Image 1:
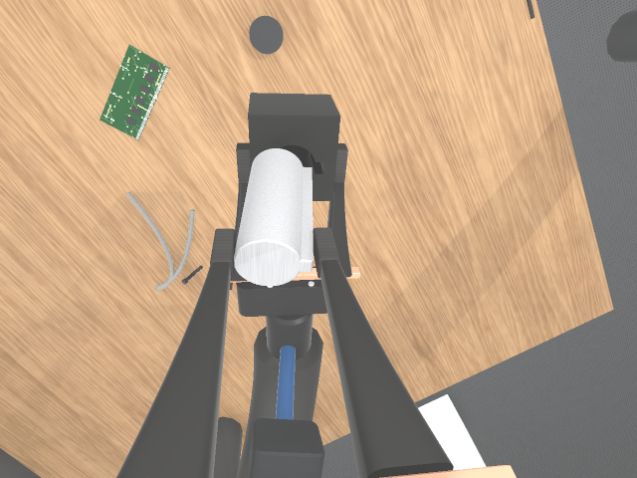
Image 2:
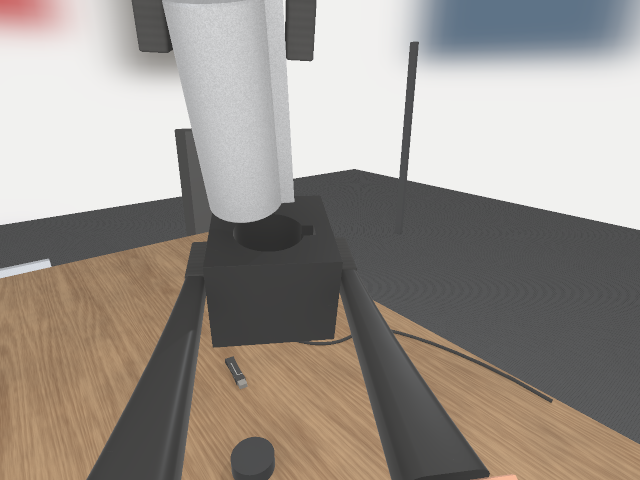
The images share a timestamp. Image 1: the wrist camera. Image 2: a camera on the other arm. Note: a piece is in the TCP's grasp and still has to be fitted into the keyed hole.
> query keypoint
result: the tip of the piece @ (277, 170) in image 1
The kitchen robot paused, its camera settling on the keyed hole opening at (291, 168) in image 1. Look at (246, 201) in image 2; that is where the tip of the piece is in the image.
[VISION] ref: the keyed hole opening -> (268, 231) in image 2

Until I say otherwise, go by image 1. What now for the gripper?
Tilt the piece's back end 5 degrees to the right and 7 degrees toward the viewer, pivoting on its leading end. Shift the piece 9.0 mm to the right and 5.6 mm away from the viewer. Then guide it straight in.
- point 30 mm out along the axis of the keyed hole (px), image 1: (294, 191)
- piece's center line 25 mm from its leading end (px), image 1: (275, 195)
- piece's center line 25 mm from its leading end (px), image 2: (238, 150)
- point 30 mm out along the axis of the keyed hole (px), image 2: (268, 168)
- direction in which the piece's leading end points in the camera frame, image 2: [0.01, 0.77, 0.64]
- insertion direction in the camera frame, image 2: [-0.06, 0.85, 0.53]
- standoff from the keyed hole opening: 12.6 mm
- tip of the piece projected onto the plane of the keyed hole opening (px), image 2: (247, 226)
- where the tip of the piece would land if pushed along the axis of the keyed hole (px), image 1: (277, 161)
